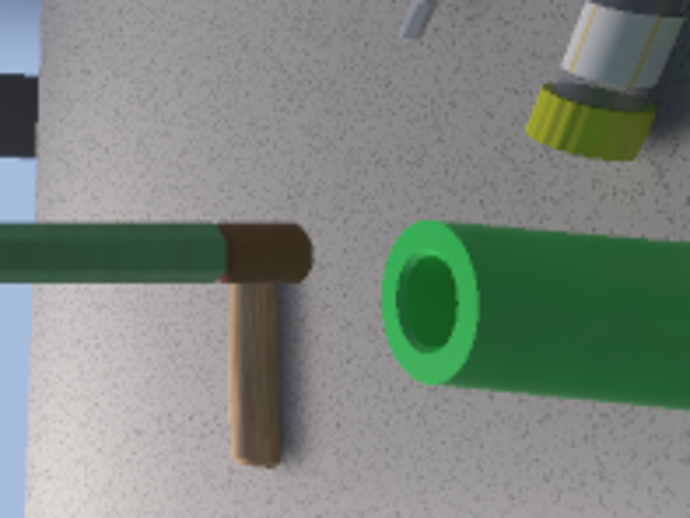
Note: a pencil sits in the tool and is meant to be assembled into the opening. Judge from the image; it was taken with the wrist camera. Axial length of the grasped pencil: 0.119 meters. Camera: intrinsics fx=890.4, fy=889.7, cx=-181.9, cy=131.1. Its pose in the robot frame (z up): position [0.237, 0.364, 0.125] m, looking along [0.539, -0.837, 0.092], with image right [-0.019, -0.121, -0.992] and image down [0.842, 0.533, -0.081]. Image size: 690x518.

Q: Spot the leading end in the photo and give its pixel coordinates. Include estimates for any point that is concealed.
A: [301, 252]
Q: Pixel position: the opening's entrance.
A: [425, 301]
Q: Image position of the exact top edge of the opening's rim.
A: [426, 254]
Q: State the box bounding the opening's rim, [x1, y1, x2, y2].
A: [399, 254, 454, 348]
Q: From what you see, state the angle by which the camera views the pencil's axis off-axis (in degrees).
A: 61.8 degrees
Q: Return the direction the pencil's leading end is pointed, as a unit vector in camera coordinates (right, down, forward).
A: [1.00, 0.00, 0.00]
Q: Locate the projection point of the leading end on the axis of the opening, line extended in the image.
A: [329, 292]
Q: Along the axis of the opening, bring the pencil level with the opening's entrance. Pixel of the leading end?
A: [389, 260]
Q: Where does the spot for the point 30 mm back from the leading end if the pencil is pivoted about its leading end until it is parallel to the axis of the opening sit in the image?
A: [77, 232]
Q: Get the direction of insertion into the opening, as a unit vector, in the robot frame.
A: [0.00, 0.00, -1.00]
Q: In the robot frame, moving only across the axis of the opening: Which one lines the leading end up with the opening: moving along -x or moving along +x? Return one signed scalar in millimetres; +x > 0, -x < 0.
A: -1.5
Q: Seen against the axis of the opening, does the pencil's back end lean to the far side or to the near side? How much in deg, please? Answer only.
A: near side, 4.8 degrees
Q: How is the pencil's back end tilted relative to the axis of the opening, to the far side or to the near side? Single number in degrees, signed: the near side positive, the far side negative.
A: 4.8
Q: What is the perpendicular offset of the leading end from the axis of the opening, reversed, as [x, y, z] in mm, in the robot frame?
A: [-1.5, 9.4, 0.0]
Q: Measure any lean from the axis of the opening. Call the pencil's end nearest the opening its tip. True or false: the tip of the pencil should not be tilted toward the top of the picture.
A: True
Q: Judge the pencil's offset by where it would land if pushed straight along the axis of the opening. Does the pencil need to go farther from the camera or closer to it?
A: Closer to the camera, by 8.3 mm.
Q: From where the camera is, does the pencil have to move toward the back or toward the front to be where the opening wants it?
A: front
